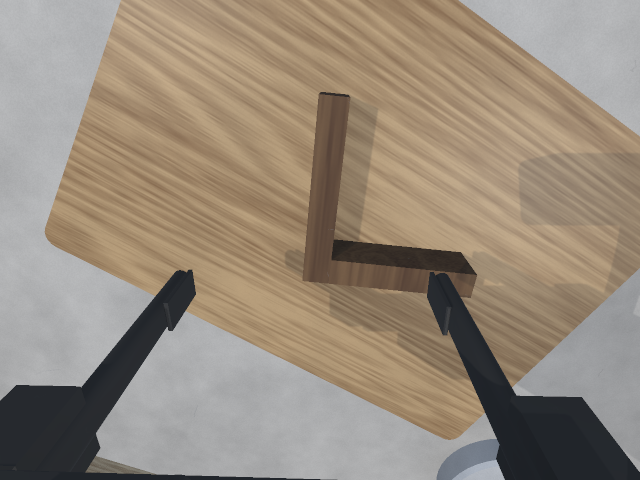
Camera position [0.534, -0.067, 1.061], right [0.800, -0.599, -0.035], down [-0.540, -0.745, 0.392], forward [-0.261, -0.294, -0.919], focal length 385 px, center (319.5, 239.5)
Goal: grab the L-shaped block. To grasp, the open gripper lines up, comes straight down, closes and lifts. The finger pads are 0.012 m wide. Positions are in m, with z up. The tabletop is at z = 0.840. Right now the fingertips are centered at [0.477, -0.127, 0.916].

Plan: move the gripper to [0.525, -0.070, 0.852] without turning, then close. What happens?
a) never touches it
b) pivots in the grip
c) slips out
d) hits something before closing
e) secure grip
e
